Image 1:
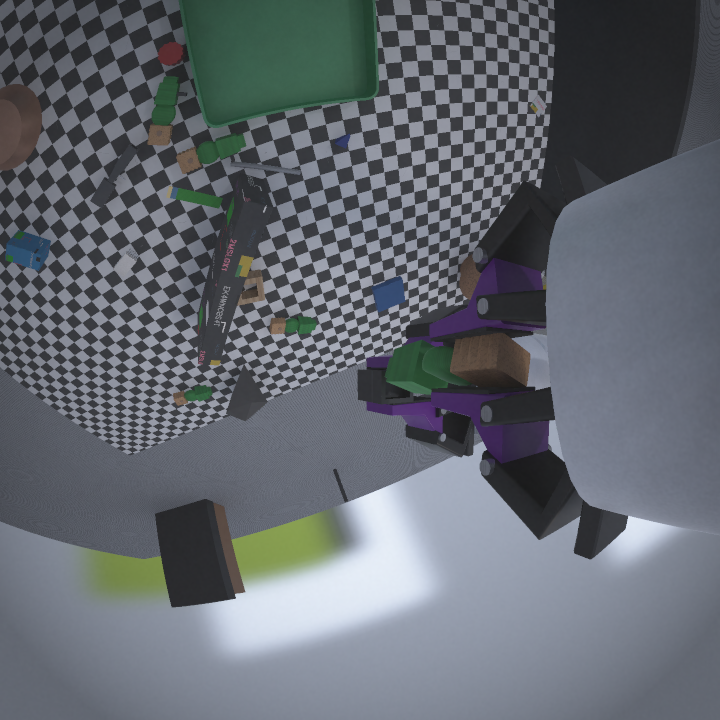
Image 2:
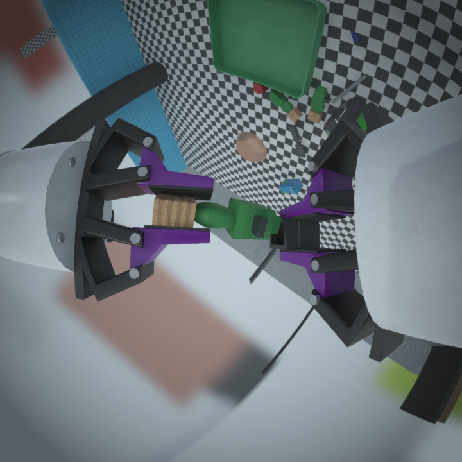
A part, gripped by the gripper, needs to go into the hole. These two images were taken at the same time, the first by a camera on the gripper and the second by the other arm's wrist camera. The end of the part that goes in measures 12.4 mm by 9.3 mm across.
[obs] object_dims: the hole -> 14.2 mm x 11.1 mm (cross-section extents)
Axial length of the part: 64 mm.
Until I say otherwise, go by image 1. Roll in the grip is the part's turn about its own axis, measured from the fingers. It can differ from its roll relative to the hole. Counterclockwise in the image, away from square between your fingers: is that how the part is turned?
No
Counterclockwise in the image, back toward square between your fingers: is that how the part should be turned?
Yes
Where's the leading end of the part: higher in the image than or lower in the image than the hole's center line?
higher
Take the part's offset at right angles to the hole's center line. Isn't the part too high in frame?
Yes
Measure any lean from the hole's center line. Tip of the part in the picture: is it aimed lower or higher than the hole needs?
lower
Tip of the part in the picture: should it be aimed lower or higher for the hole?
higher
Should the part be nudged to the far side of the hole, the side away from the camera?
Yes
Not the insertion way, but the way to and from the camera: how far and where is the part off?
2 mm too close to the camera
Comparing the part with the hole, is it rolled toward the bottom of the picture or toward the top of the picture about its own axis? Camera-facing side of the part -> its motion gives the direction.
up
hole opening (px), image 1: (398, 386)
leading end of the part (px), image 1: (396, 372)
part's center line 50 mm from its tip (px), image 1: (481, 363)
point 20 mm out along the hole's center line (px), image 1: (426, 389)
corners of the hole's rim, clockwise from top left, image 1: (385, 375), (410, 374), (409, 397), (385, 399)
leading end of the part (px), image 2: (275, 222)
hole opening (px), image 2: (277, 234)
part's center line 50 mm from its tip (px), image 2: (183, 211)
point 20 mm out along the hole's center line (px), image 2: (243, 234)
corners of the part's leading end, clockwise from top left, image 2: (272, 213), (281, 217), (278, 232), (269, 226)
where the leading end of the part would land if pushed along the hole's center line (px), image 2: (276, 222)
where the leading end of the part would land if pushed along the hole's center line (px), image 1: (395, 372)
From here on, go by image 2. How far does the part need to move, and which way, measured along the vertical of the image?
7 mm toward the bottom
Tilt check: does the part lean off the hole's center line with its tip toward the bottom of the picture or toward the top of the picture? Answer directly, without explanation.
down
